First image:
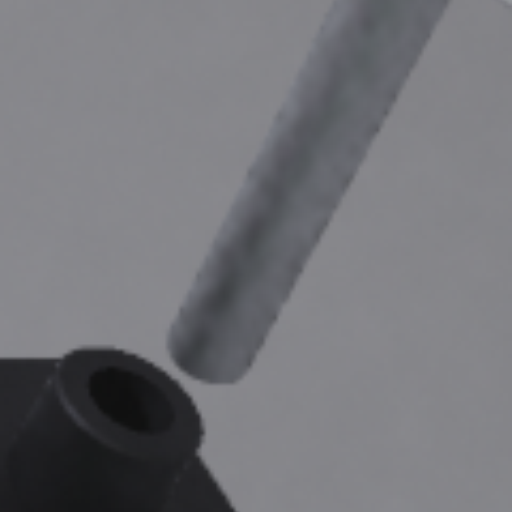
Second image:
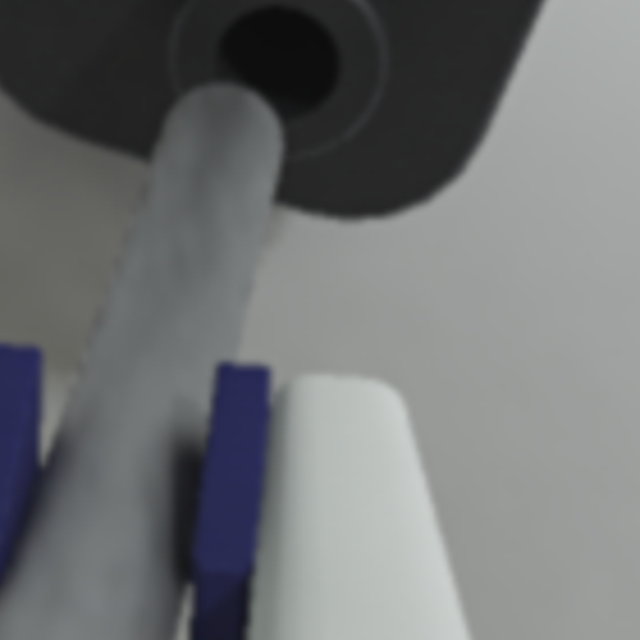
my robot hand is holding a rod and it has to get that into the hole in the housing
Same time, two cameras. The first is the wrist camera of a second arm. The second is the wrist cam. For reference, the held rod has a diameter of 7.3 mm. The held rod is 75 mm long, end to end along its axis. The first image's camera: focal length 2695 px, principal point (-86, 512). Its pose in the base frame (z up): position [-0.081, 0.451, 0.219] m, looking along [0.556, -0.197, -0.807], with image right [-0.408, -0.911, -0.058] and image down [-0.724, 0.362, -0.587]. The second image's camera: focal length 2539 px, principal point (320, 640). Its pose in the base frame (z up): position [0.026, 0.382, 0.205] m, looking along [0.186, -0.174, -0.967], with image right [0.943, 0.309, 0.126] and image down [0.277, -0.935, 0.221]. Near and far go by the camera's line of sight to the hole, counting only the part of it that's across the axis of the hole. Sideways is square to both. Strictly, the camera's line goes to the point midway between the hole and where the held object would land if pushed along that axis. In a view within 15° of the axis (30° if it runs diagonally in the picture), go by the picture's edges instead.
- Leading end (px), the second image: (222, 143)
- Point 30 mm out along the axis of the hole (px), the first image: (300, 117)
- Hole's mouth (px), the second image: (277, 63)
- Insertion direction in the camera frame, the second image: [0.03, -0.63, 0.77]
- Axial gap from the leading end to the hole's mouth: 7.9 mm
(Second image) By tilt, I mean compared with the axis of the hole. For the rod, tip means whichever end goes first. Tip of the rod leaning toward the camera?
No
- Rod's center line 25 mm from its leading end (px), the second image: (180, 291)
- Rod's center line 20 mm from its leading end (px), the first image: (299, 176)
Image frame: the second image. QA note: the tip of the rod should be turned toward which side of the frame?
Left
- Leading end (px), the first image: (208, 350)
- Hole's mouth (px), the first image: (131, 400)
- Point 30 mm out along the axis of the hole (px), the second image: (251, 322)
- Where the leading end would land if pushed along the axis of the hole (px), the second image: (230, 82)
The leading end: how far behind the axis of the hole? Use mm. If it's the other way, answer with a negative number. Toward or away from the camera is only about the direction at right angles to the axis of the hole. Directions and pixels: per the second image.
+1.7
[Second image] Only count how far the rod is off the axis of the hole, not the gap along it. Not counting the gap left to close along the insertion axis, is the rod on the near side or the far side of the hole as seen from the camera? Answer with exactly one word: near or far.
far
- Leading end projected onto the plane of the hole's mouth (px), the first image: (165, 420)
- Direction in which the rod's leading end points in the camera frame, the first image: [-0.26, 0.61, 0.75]
